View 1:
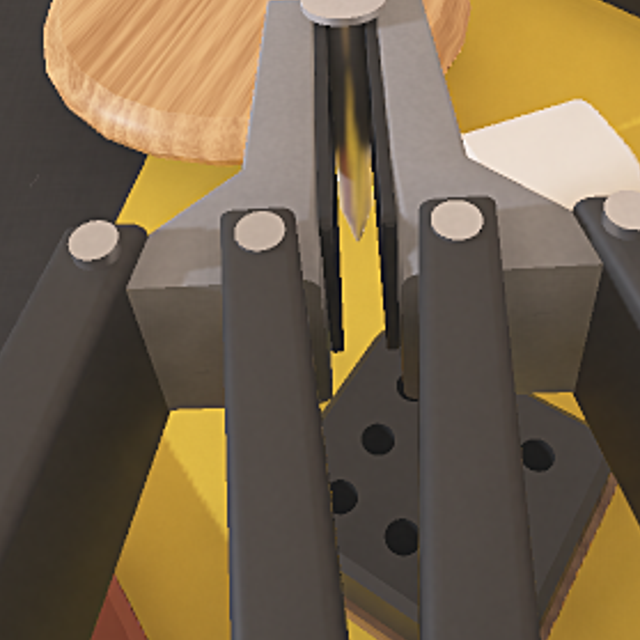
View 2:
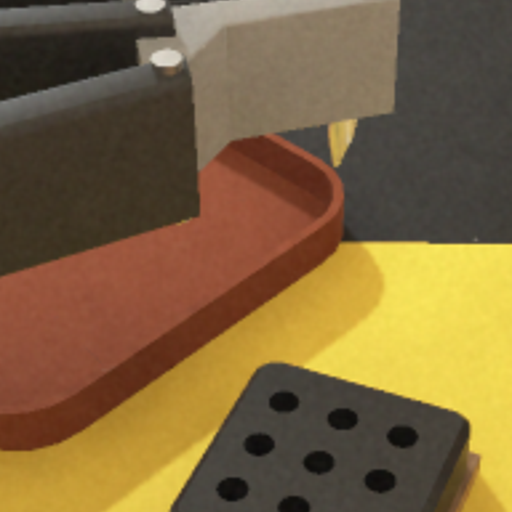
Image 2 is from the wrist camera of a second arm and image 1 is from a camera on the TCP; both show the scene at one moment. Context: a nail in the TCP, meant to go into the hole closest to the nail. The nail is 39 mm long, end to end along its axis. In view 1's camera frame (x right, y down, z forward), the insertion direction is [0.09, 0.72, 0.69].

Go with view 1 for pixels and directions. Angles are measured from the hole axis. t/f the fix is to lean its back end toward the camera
true

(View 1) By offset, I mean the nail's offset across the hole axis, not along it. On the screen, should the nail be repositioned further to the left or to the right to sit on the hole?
It should be repositioned further to the right.

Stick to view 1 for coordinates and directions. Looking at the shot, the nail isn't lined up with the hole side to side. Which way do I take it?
Right

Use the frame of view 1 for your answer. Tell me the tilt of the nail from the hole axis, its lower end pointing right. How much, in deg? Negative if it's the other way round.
0.0

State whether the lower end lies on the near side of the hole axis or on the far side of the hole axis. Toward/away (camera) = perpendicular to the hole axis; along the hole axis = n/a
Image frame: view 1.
Near side

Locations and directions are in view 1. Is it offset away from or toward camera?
Toward

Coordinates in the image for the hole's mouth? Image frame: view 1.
[378, 439]

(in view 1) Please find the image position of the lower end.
[358, 239]

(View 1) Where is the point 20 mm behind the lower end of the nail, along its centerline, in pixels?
[351, 128]

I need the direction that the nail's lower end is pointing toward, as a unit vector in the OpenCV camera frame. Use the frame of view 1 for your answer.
[0.08, 0.81, 0.58]

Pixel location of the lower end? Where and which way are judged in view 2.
[335, 166]

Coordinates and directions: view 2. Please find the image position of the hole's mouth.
[342, 419]

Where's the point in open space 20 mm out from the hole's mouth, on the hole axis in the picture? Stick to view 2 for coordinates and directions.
[344, 349]

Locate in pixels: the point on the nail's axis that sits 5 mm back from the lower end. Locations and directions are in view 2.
[339, 142]

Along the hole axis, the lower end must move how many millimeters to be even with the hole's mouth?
64.1 mm

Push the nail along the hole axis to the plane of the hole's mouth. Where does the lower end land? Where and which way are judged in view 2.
[330, 416]

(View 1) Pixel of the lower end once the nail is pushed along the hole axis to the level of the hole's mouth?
[371, 451]

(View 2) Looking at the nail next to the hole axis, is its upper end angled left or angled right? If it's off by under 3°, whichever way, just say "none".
Right

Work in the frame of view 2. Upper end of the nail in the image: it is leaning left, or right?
right
